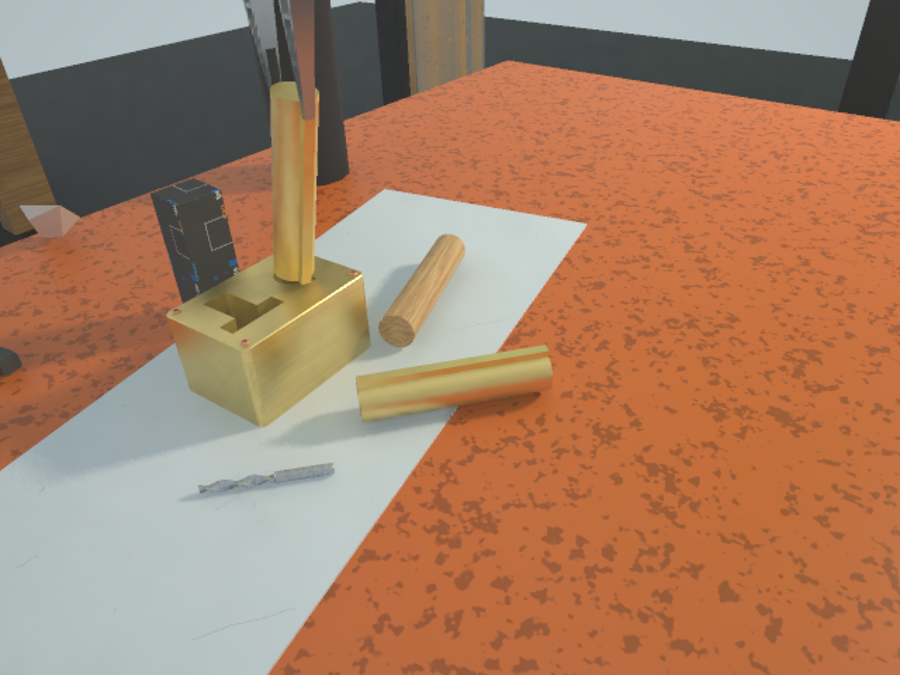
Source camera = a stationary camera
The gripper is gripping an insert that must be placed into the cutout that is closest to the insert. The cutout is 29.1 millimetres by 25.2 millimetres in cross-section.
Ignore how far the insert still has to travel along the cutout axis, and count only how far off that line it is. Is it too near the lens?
Yes

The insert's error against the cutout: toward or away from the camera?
Toward

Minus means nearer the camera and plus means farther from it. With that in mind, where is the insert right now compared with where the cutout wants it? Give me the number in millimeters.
-4 mm

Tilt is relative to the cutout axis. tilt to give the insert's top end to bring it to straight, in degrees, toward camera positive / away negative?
-8.4°

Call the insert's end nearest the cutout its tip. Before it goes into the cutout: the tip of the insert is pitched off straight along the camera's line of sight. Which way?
Away from the lens

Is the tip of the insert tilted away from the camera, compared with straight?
Yes

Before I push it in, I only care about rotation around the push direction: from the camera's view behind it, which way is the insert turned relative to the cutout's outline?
Clockwise

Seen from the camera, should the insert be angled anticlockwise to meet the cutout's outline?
Yes

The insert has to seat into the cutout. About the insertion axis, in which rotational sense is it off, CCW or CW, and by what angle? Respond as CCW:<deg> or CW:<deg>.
CW:17.8

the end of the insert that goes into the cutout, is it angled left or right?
left
